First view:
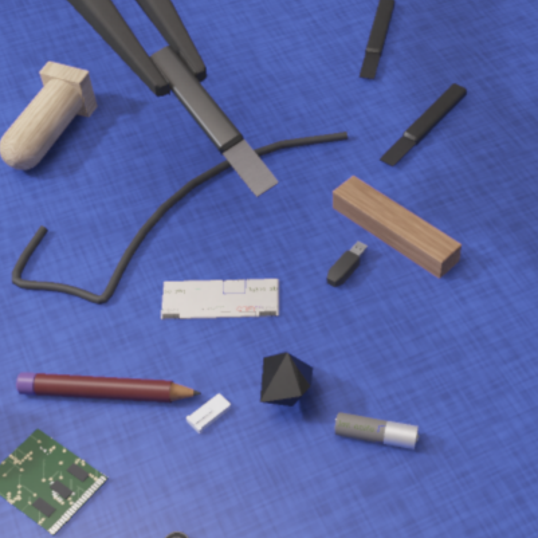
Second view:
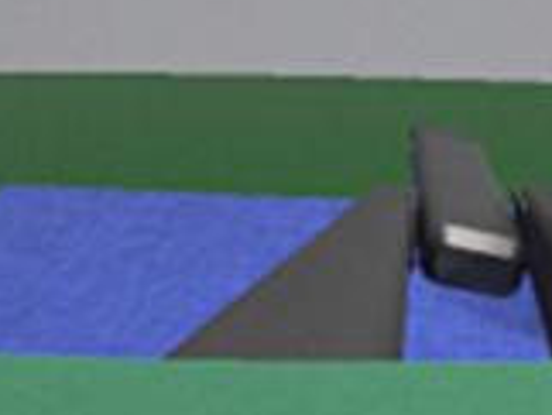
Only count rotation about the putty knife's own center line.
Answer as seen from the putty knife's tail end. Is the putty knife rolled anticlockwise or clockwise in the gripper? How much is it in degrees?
Clockwise, 14.0°
